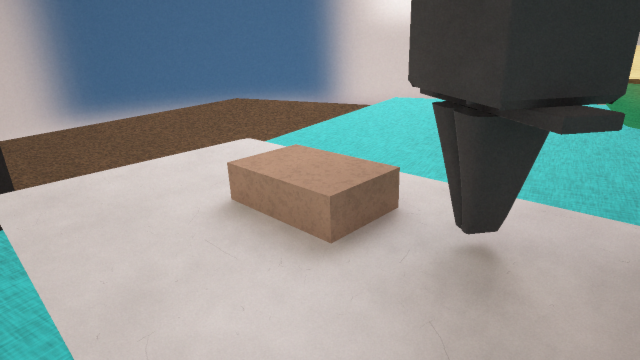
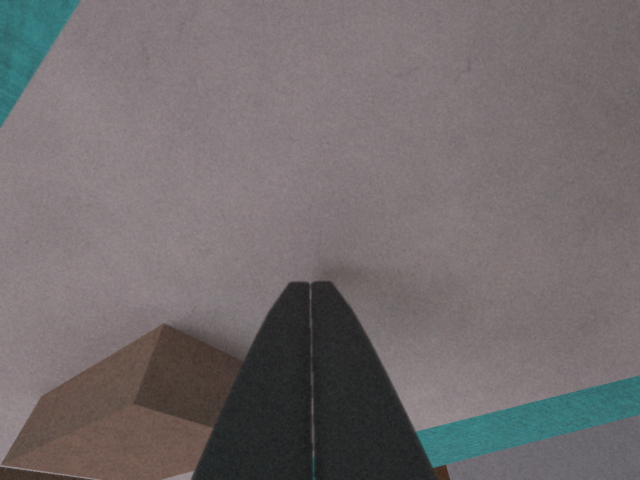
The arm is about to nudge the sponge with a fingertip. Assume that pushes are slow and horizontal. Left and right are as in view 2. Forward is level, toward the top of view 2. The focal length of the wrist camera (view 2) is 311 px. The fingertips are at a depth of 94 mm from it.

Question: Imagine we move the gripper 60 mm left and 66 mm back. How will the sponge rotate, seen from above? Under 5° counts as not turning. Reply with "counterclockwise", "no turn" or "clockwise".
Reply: no turn

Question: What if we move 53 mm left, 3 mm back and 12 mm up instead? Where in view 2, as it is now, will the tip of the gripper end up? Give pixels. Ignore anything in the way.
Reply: (118, 345)

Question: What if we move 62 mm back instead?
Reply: (313, 385)

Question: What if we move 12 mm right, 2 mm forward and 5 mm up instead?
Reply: (353, 307)
